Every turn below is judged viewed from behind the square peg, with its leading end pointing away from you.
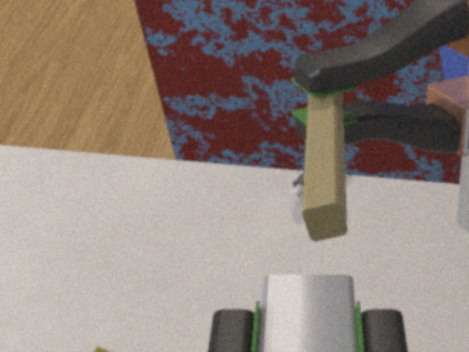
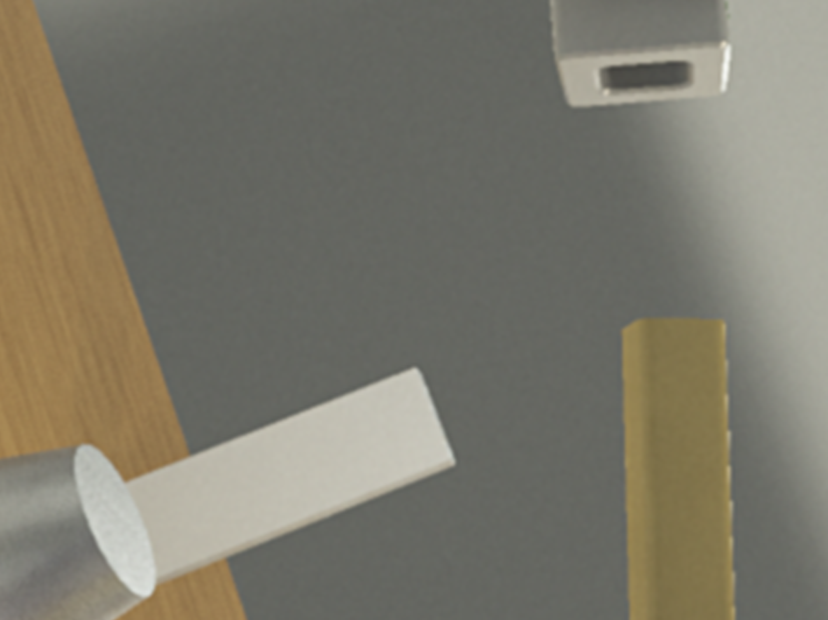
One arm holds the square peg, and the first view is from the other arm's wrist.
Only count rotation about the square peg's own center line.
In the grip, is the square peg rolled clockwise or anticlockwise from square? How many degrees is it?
Clockwise, 16°
